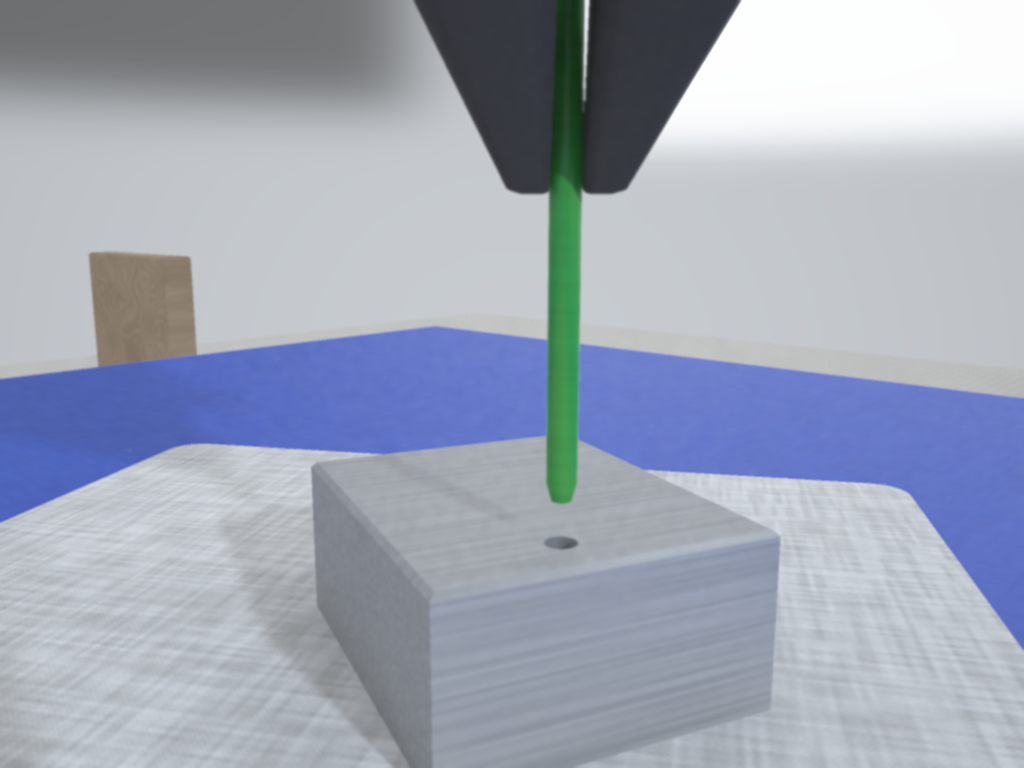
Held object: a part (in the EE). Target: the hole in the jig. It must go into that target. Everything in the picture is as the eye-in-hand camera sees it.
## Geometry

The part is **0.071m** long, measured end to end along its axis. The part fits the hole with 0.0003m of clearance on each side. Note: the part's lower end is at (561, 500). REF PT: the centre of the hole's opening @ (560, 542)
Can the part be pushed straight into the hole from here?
Yes. It's lined up and straight, so push it straight in.
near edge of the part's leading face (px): (561, 503)
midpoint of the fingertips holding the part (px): (565, 184)
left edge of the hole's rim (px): (543, 542)
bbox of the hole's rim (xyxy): [543, 536, 578, 549]
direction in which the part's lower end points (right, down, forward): [0.00, 0.98, 0.19]
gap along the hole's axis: 6.1 mm
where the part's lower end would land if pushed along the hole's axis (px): (560, 542)
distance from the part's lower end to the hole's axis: 0.0 mm
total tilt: 0°
